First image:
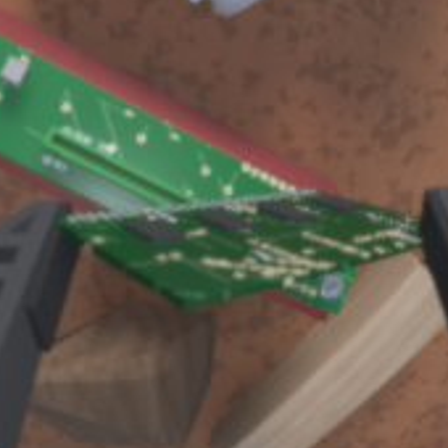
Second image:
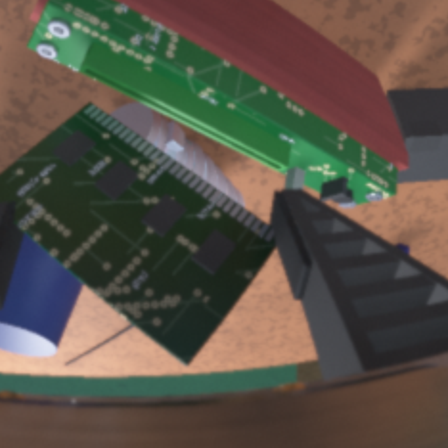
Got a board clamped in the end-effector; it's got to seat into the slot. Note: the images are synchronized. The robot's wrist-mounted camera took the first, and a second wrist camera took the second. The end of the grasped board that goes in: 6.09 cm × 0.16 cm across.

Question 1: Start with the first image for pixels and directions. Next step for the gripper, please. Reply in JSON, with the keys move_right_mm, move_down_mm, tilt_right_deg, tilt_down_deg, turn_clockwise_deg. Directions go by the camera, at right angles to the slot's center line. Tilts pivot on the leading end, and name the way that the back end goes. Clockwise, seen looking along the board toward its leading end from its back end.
{"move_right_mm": 0.0, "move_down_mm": -0.1, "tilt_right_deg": -24, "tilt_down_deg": -12, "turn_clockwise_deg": 28}
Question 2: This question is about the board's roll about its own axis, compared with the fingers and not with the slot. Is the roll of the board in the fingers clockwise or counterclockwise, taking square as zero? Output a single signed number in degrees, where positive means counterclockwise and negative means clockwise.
-8
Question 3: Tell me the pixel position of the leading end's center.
(199, 206)
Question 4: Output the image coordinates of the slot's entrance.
(186, 204)
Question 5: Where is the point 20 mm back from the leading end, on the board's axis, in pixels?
(272, 233)
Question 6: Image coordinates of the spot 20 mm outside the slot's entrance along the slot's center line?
(209, 206)
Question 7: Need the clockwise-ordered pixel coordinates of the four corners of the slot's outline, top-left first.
(57, 134), (309, 258), (305, 266), (53, 143)
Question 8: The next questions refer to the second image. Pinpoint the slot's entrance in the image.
(192, 123)
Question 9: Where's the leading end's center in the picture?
(181, 165)
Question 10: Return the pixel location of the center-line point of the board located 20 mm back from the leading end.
(129, 219)
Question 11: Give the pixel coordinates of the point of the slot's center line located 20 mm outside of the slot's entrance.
(173, 194)
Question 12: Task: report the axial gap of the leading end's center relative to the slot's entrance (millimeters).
12.3
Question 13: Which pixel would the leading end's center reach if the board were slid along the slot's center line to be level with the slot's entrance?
(192, 122)
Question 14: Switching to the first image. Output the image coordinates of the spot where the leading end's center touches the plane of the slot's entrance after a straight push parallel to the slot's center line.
(185, 205)
